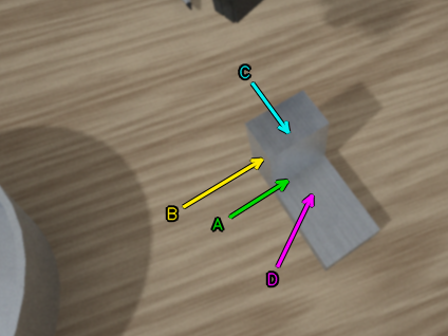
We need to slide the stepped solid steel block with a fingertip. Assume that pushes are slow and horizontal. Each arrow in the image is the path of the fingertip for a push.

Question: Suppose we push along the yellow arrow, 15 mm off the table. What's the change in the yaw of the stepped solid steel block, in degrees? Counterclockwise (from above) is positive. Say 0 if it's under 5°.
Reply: -11
